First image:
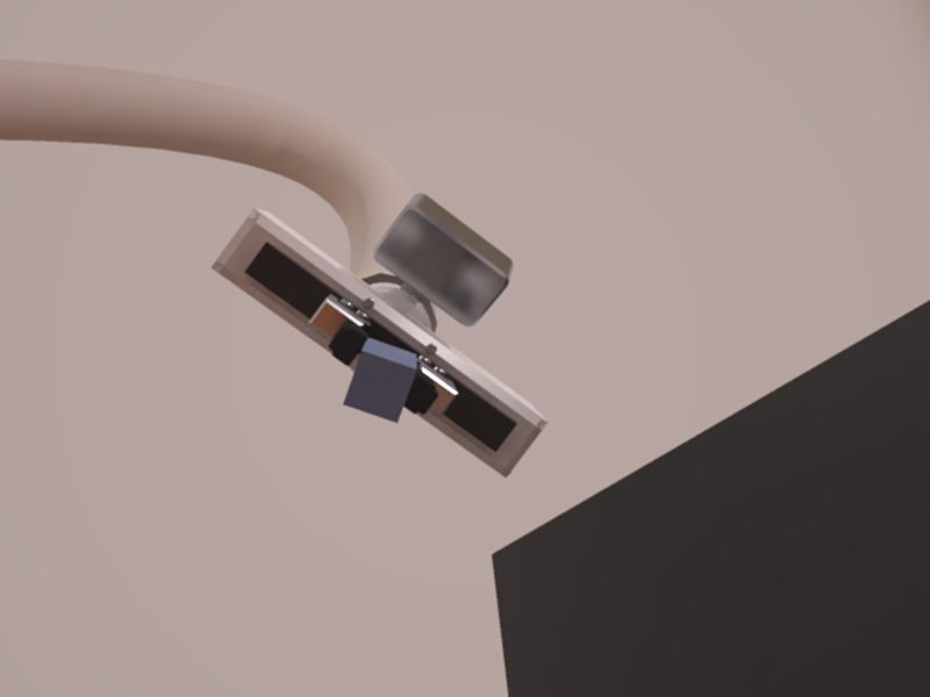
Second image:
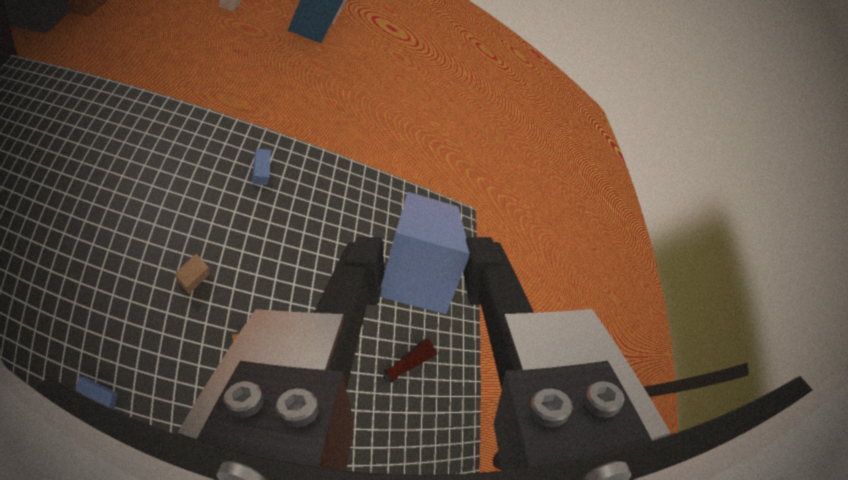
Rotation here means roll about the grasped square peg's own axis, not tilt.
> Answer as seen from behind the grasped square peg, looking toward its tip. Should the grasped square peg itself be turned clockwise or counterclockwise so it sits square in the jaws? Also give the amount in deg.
Counterclockwise, 16.8°
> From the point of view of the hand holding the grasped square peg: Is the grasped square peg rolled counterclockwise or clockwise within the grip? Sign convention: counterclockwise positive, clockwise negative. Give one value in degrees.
-16.8
